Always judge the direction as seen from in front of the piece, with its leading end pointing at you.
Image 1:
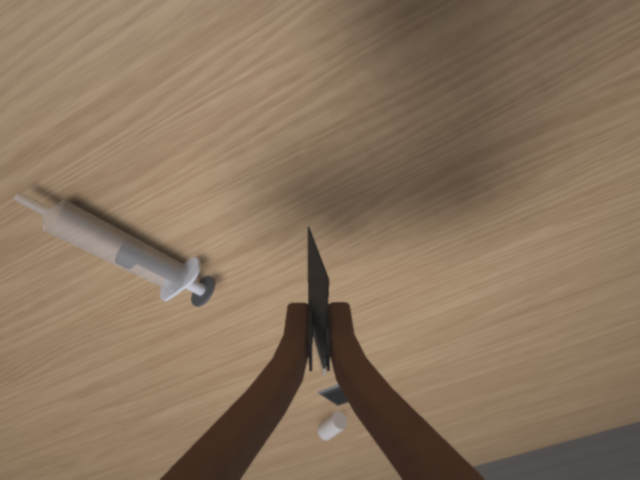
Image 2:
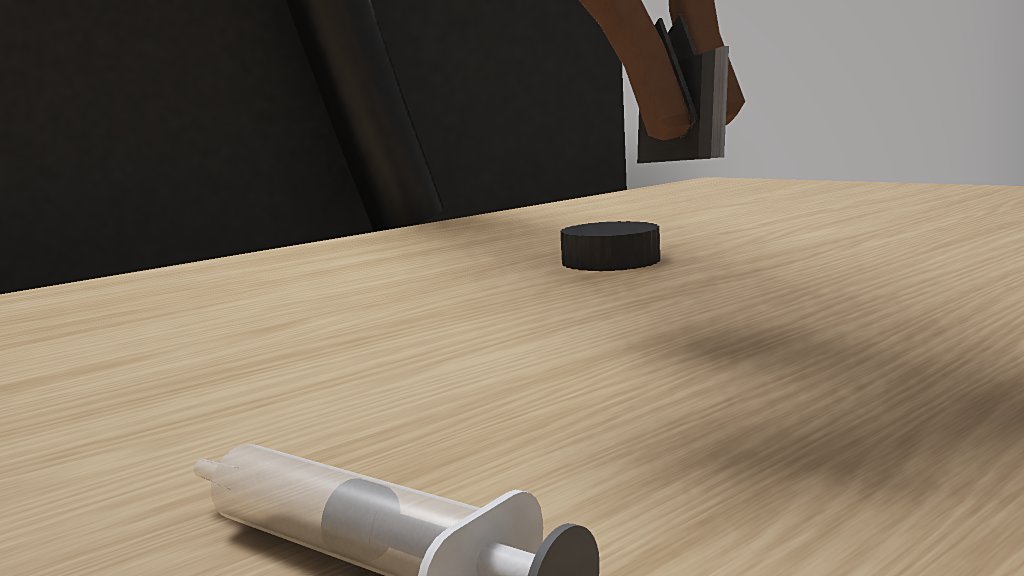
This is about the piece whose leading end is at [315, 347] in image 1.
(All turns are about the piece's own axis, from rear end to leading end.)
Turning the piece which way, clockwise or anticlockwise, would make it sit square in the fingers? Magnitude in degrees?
14° anticlockwise
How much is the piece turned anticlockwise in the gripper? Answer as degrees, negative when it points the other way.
-14
